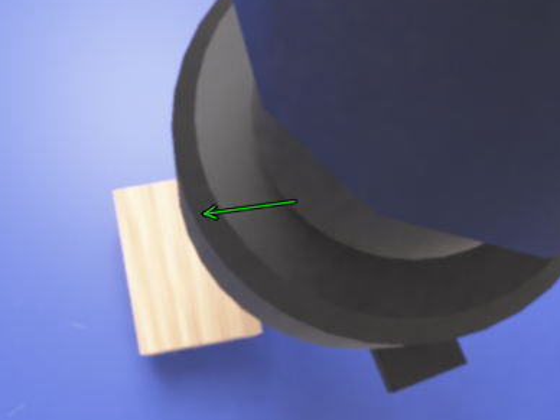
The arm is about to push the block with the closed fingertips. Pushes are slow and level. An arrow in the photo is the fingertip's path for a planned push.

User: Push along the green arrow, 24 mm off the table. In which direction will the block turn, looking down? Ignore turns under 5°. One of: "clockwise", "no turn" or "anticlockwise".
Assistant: anticlockwise
